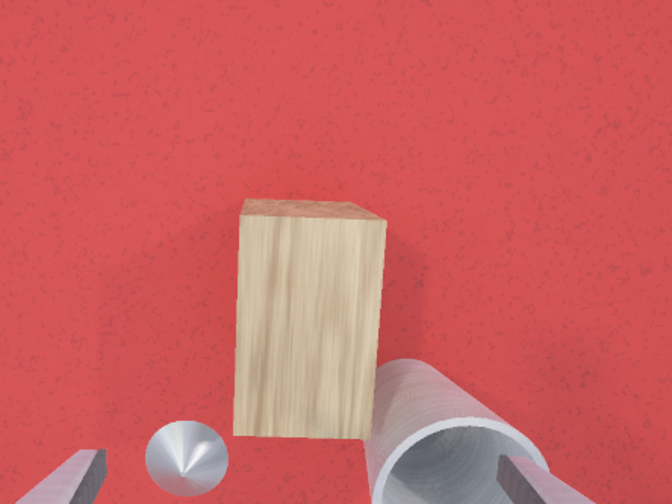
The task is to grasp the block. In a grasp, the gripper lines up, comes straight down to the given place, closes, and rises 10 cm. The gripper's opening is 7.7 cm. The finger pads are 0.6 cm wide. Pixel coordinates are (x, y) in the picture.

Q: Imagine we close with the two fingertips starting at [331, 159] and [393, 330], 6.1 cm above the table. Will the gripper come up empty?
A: Yes
